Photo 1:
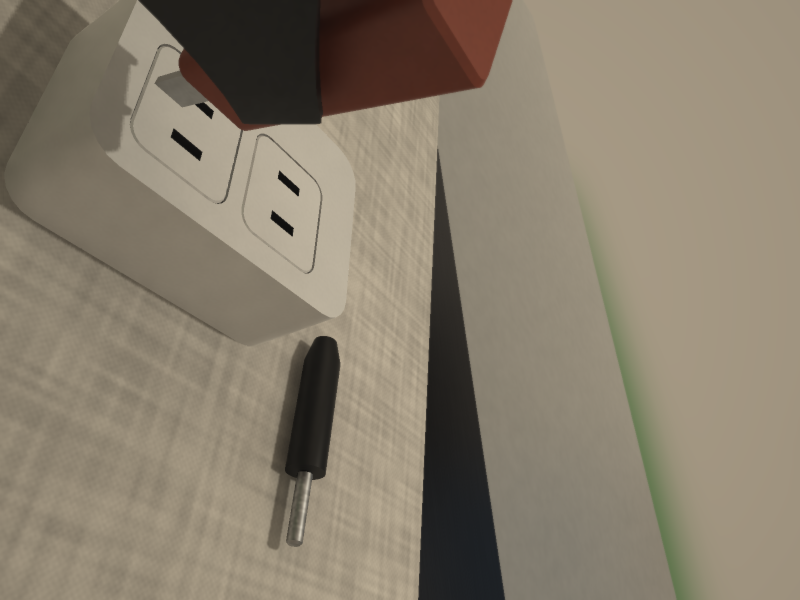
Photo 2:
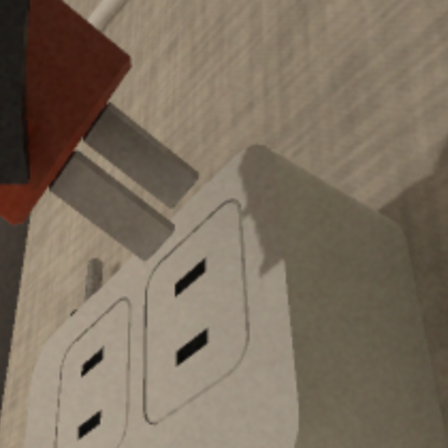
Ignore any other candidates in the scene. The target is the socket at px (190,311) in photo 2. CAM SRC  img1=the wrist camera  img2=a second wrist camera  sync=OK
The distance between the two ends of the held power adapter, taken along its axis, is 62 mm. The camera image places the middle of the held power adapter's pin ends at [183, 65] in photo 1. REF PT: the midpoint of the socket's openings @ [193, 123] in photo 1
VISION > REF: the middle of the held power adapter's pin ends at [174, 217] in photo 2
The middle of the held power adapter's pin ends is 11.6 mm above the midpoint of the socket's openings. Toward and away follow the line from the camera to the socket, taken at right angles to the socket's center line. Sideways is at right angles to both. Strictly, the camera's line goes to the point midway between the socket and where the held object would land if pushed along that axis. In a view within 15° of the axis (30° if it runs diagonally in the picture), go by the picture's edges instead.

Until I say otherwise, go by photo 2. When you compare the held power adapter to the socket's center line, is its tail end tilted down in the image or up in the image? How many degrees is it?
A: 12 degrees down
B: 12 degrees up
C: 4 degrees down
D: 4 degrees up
B

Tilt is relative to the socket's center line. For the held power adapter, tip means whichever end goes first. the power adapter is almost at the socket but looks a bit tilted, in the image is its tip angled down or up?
its tip is angled down.

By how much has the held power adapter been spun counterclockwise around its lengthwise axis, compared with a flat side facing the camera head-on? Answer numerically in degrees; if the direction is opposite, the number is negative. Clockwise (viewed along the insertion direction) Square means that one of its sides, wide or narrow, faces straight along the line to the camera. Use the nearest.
-35

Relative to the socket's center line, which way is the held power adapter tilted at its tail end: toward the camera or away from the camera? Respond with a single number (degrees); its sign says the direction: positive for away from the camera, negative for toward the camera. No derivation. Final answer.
17

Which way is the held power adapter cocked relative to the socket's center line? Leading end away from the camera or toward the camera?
toward

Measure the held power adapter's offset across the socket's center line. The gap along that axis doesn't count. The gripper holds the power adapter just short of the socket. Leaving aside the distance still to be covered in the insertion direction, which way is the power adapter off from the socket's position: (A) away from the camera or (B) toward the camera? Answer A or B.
B

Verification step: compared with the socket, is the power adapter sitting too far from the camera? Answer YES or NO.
NO

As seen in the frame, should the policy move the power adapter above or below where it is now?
Below

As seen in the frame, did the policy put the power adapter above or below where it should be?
Above
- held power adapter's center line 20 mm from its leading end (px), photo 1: [256, 43]
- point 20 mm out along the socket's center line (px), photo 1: [264, 79]
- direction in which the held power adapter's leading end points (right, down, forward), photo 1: [-0.80, -0.04, 0.60]
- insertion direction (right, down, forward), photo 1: [-0.83, 0.29, 0.47]
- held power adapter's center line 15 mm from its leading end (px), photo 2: [81, 146]
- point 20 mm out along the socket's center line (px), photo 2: [72, 260]
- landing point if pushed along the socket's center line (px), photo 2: [242, 251]
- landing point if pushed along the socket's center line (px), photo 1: [142, 93]
